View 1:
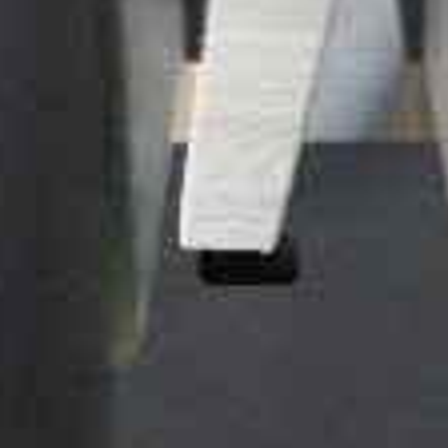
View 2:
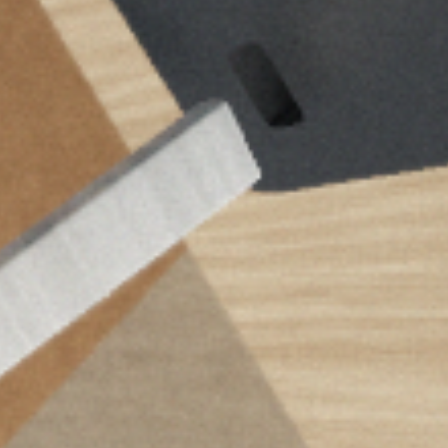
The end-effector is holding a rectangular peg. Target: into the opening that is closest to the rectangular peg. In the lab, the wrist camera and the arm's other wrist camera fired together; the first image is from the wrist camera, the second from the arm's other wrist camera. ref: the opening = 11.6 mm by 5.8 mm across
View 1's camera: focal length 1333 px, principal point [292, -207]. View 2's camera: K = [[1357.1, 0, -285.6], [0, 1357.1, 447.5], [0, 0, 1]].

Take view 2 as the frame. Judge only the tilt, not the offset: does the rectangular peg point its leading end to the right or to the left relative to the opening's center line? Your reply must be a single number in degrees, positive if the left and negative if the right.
-9

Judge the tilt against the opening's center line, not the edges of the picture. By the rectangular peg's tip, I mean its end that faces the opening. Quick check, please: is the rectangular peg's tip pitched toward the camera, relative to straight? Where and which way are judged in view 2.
Yes

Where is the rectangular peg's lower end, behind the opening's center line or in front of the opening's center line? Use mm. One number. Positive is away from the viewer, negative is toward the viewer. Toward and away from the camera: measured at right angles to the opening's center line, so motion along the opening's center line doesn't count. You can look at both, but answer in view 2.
+2.1

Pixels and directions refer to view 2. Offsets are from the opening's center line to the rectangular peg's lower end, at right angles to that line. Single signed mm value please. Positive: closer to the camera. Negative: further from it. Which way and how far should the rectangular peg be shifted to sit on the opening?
2.1

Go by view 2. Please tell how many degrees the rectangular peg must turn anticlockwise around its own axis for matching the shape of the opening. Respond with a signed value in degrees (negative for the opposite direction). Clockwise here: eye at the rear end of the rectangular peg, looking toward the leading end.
0

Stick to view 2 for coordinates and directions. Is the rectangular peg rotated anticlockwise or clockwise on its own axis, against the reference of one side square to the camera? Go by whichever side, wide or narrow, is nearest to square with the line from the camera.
clockwise
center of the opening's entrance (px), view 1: [249, 258]
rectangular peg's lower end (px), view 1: [228, 227]
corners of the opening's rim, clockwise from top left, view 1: [199, 233], [299, 233], [300, 284], [197, 284]
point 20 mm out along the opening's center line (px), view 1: [244, 201]
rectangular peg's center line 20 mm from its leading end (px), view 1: [244, 141]
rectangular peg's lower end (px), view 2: [229, 140]
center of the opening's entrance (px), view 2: [264, 86]
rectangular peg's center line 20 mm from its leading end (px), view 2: [102, 235]
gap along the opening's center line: 7.1 mm
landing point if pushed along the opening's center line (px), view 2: [264, 103]
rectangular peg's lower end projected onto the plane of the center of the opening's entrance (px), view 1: [231, 246]
